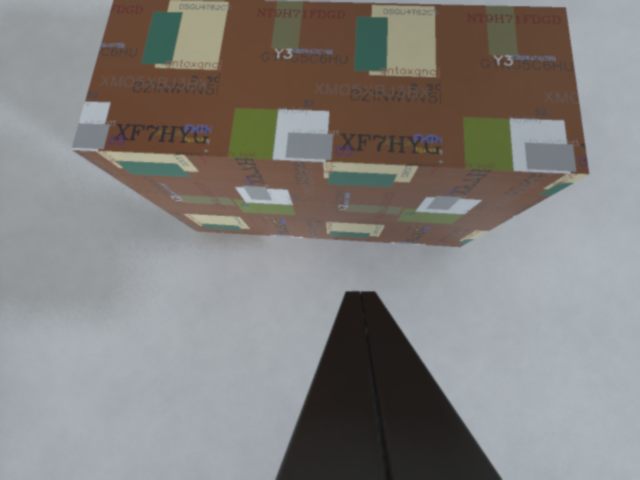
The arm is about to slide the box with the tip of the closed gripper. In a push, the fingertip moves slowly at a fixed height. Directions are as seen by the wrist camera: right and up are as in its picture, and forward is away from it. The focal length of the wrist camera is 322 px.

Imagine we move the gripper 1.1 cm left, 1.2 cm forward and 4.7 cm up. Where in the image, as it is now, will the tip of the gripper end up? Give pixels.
(328, 170)

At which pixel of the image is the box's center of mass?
(328, 151)

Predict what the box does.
It slides along with almost no turn.
